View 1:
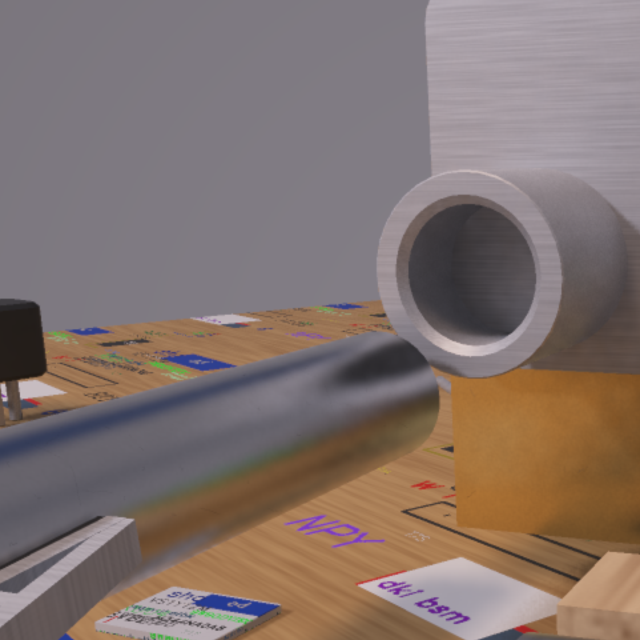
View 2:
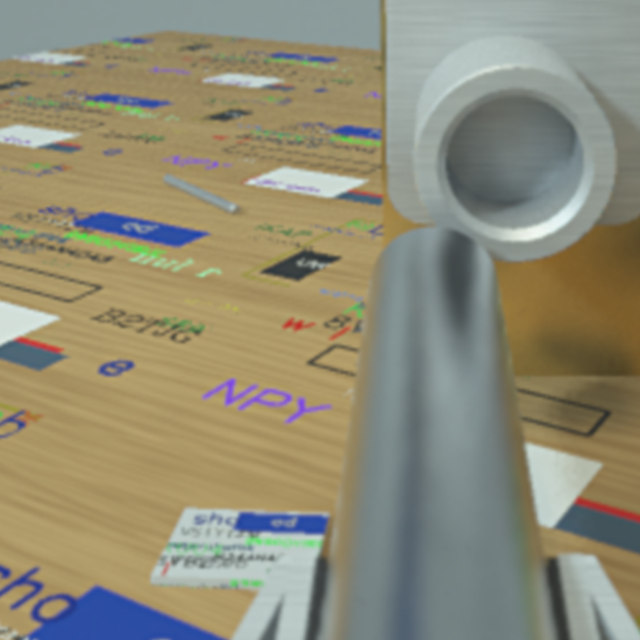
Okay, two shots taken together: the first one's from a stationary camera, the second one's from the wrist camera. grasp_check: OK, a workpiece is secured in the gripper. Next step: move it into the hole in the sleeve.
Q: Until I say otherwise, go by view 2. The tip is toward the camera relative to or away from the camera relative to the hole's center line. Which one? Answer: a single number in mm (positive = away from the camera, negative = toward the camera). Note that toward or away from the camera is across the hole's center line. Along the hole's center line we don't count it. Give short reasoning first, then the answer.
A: View 2: tip at (433, 288), hole at (515, 165)
View 1: tip at (382, 395), hole at (467, 276)
Let g be the gap along the axis, d the offset away from view 2's camera, and s the offset to the right in view 2
s ≈ -21.0 mm
In view 2 it looks 21.0 mm out along the axis: 0.27 g + 0.95 d + 0.15 s = 21.0
In view 1 it looks 23.9 mm out along the axis: 0.45 g + 0.07 d - 0.89 s = 23.9
Solving: g = 8.0 mm, d = 23.2 mm
So: 23.2
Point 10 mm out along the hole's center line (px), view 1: (446, 281)
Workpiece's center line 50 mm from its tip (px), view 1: (243, 446)
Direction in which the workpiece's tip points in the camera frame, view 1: [0.33, -0.22, 0.92]
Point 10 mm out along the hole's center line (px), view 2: (518, 178)
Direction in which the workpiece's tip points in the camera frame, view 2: [0.00, -0.21, 0.98]
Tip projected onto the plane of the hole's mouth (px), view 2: (433, 275)
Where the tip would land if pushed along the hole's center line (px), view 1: (399, 388)

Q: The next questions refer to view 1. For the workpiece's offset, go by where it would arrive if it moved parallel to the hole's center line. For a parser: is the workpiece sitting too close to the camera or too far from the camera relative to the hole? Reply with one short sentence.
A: It is too far from the camera.

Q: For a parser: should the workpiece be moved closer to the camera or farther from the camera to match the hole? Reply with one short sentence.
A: It should be moved closer to the camera.

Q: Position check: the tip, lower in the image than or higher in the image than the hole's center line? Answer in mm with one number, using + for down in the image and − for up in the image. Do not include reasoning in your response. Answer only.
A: 19.4

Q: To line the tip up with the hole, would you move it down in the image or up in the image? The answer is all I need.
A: Up
